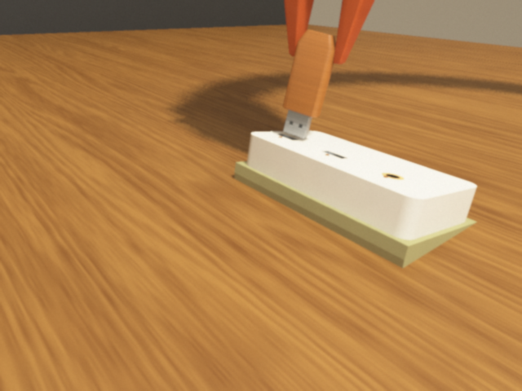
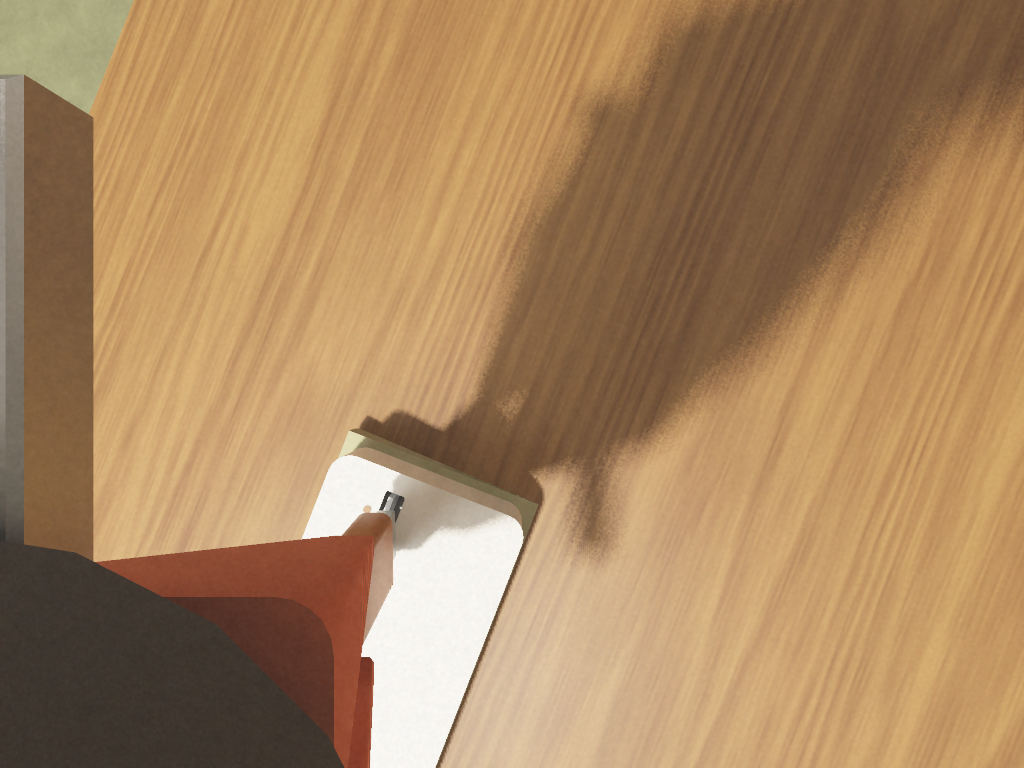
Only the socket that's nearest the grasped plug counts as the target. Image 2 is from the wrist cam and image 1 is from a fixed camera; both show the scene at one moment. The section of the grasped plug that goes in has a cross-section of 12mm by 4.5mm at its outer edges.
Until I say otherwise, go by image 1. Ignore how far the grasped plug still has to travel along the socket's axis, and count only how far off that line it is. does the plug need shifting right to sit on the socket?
no
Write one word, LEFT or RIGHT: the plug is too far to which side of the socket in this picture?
RIGHT
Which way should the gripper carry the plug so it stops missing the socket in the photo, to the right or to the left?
It should carry it to the left.
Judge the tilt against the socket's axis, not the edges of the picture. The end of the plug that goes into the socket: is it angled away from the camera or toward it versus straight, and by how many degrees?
Away from the camera, 3°
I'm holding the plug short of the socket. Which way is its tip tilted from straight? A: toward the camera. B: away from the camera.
B
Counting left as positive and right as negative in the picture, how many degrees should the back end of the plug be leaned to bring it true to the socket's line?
4°
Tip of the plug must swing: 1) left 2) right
2
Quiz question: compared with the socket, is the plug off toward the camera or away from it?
Toward it
